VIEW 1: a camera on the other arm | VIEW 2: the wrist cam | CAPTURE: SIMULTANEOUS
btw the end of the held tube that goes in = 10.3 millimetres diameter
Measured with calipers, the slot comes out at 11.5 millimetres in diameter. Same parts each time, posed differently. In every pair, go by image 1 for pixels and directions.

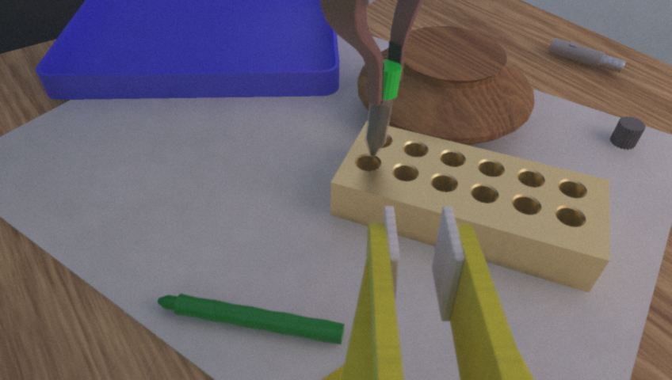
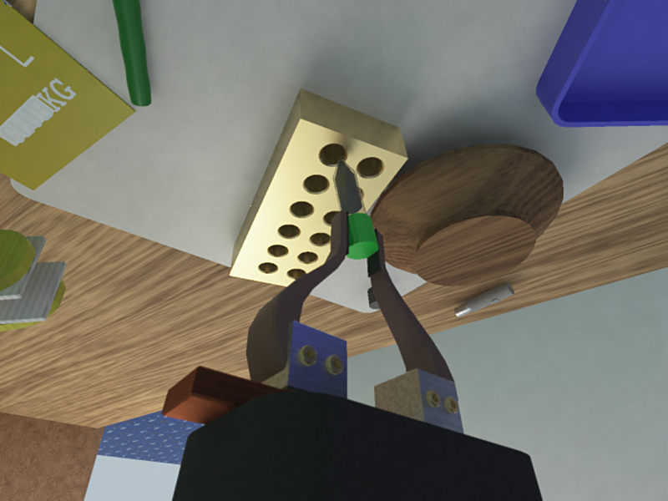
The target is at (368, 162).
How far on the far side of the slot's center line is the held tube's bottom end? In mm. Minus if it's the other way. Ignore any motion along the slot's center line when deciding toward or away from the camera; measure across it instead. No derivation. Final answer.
+3.7
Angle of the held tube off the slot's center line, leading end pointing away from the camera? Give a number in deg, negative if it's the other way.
-7
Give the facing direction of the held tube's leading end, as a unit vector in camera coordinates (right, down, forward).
[-0.09, 0.78, 0.61]

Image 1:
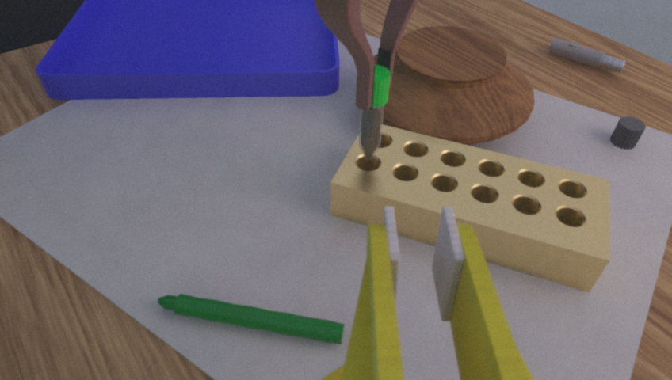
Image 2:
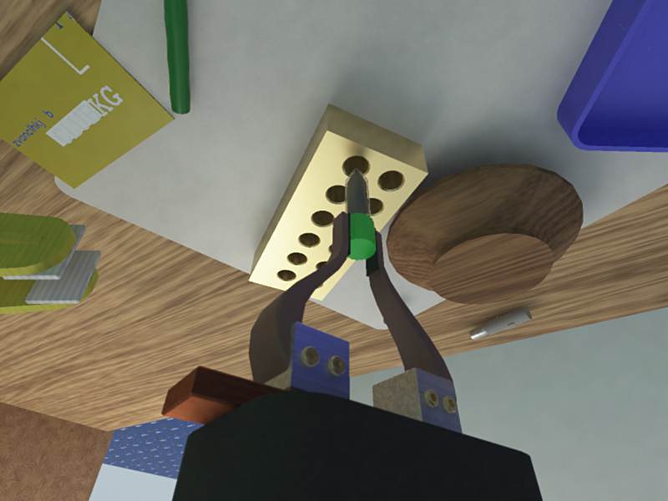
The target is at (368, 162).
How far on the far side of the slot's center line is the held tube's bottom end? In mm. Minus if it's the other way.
0.0
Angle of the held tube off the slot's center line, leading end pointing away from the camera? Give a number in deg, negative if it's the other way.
0
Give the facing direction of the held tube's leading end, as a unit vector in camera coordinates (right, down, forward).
[-0.01, 0.71, 0.70]

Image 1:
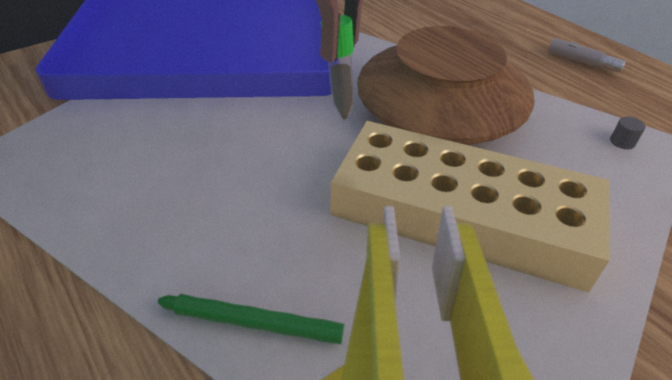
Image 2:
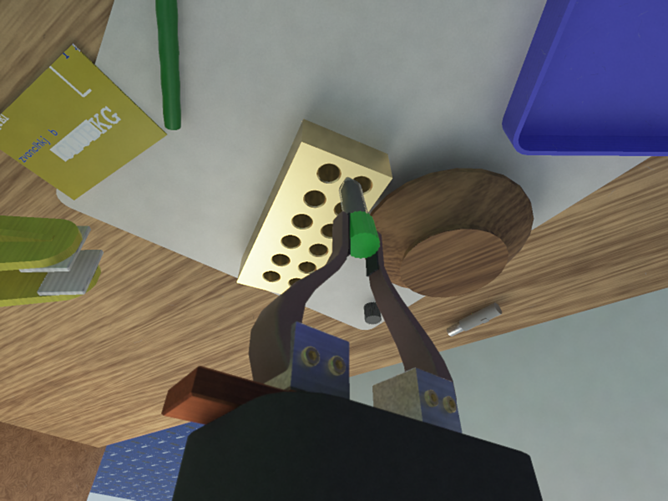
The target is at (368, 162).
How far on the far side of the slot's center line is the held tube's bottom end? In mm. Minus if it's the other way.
+7.1
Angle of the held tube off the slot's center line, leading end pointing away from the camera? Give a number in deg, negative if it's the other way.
-4
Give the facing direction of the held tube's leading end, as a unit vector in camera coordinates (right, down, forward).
[0.09, 0.76, 0.65]

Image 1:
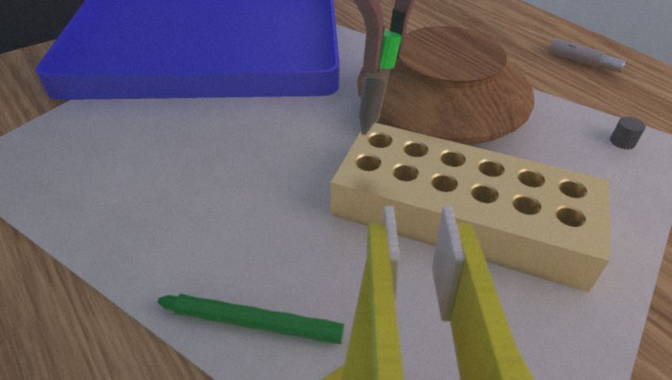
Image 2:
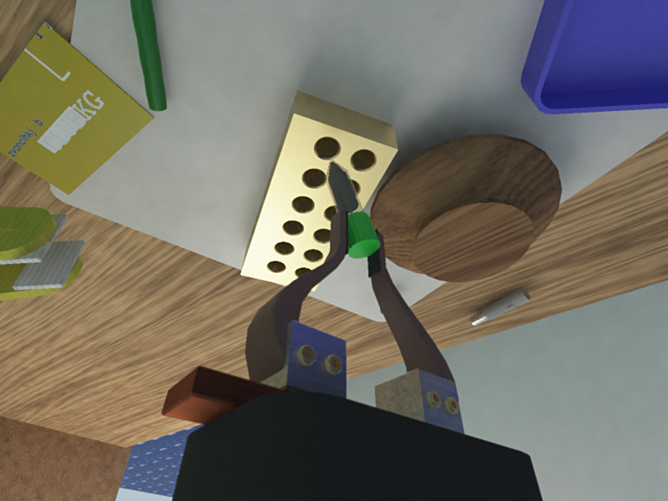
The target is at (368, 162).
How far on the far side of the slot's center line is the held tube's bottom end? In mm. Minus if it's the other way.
+1.8
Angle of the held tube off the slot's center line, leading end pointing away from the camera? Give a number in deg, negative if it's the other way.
-16
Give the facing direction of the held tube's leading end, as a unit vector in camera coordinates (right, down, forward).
[-0.18, 0.86, 0.48]

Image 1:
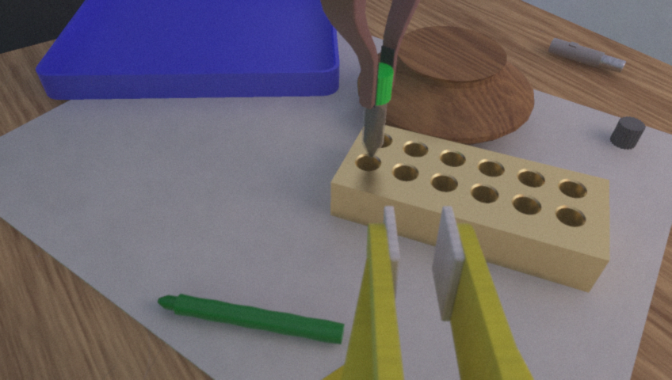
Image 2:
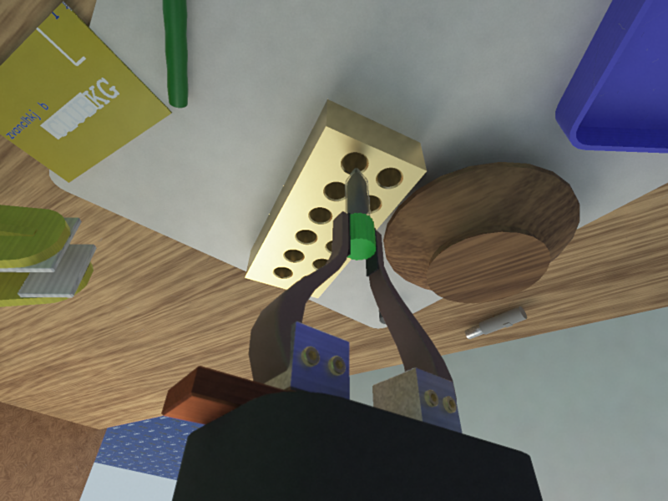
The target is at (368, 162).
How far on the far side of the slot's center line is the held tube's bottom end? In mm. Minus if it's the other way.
+1.0
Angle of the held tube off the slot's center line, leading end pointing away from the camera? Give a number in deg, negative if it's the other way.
0
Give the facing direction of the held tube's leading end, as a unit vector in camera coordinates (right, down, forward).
[-0.01, 0.71, 0.70]
